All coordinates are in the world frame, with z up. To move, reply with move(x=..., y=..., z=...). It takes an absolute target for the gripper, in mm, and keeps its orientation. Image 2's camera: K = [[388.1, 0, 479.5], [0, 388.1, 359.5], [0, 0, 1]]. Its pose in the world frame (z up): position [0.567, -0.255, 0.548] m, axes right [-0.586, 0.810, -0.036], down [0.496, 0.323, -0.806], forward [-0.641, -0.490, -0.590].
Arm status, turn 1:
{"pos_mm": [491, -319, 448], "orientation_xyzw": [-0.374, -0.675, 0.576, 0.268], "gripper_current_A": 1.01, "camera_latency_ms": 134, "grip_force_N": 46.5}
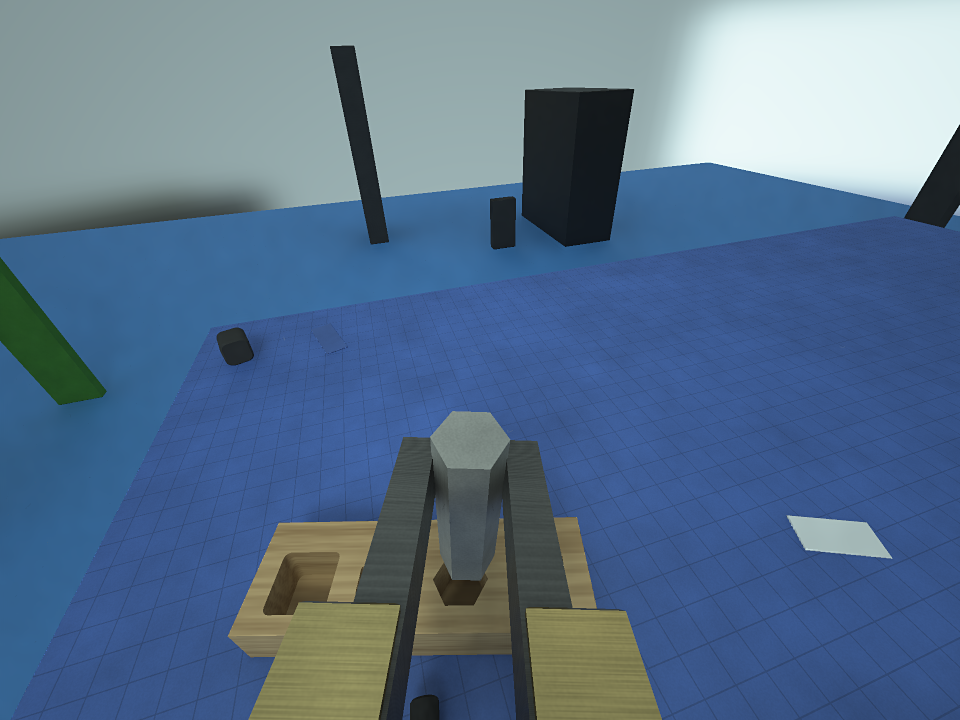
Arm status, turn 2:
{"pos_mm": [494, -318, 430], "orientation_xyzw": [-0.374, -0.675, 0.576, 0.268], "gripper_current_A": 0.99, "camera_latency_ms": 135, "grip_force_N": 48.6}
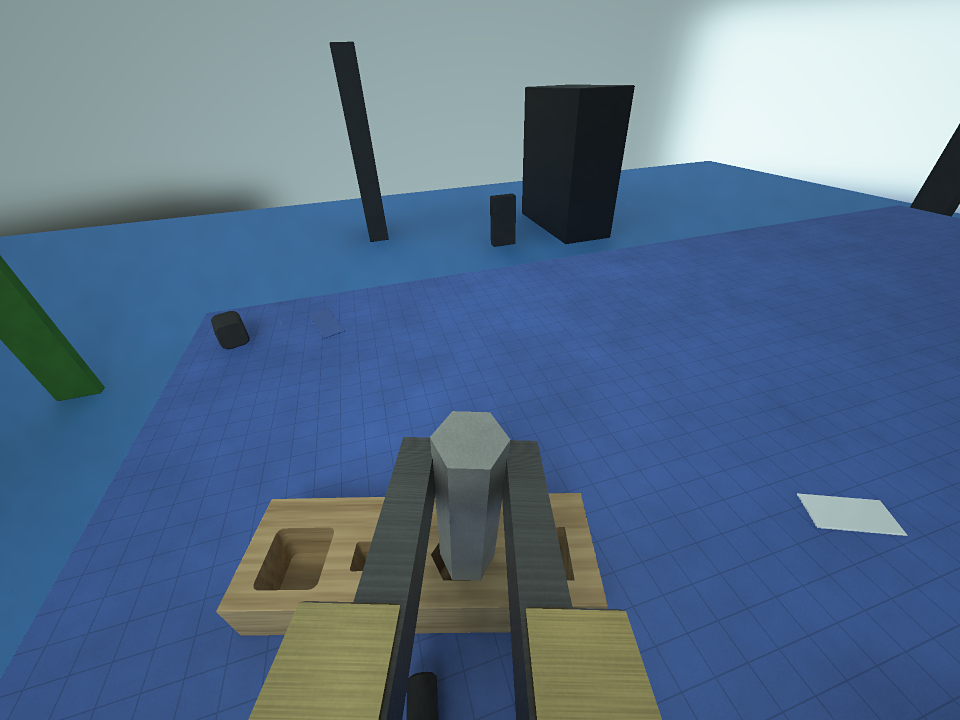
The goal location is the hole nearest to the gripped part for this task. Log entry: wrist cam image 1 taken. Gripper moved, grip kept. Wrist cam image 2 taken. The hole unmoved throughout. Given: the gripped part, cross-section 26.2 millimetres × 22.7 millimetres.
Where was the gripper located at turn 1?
[491, -319, 448]

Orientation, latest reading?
[-0.374, -0.675, 0.576, 0.268]

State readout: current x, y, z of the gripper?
[494, -318, 430]
